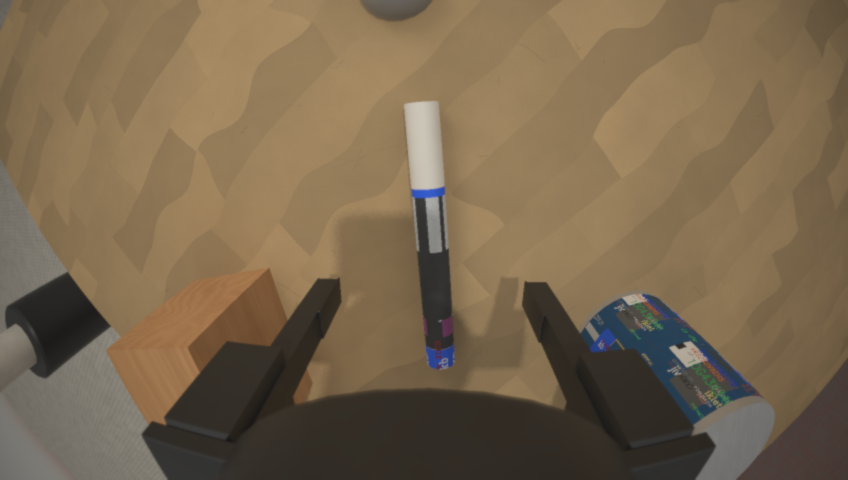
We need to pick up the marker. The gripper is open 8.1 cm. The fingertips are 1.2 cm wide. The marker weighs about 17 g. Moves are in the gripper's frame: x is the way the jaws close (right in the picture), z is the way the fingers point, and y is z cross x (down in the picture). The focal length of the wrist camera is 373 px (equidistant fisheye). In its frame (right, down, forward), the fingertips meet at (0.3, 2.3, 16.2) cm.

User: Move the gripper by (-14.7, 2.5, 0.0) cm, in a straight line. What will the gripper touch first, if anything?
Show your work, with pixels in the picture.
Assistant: Path of the gripper's tip: (431, 292) to (168, 318)
Height above the table: 3.8 cm to 3.8 cm
After 3.7 cm, a finger hits the wooden block at (195, 366).
Answer: The wooden block
